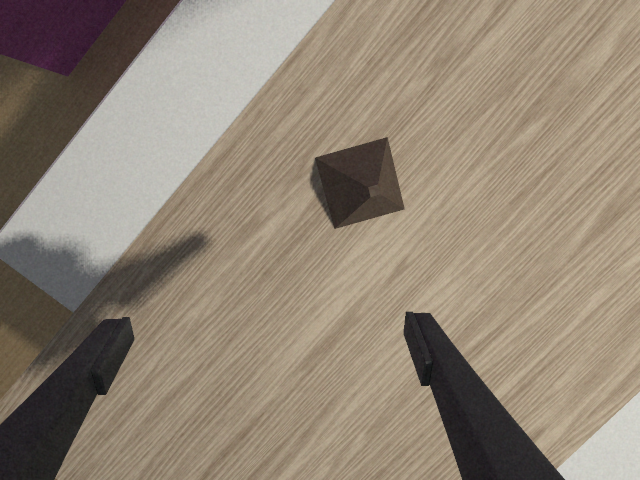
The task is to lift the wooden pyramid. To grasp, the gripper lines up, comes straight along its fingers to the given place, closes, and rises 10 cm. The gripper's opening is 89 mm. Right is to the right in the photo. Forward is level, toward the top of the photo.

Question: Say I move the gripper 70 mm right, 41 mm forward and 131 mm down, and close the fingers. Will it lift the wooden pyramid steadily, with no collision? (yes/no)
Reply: yes

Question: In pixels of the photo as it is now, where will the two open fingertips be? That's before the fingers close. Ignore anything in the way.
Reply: (324, 177) and (469, 176)
